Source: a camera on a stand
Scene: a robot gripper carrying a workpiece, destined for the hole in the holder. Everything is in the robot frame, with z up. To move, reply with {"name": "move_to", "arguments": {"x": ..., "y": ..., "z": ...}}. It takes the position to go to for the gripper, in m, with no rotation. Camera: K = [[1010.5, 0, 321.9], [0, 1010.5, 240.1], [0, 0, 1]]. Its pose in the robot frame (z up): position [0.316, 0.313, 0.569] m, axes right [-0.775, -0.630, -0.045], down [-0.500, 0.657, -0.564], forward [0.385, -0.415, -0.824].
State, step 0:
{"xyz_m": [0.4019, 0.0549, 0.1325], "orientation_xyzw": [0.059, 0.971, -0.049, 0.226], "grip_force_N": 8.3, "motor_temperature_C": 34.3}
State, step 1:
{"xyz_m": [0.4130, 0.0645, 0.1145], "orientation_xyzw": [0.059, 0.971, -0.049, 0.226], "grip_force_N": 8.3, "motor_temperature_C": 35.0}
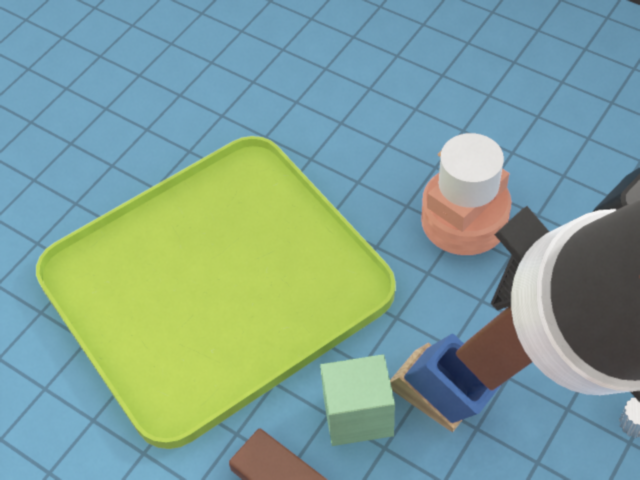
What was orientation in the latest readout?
[0.059, 0.971, -0.049, 0.226]

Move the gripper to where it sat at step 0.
{"name": "move_to", "arguments": {"x": 0.4019, "y": 0.0549, "z": 0.1325}}

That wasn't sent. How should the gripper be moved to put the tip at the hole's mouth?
{"name": "move_to", "arguments": {"x": 0.4224, "y": 0.0615, "z": 0.0894}}
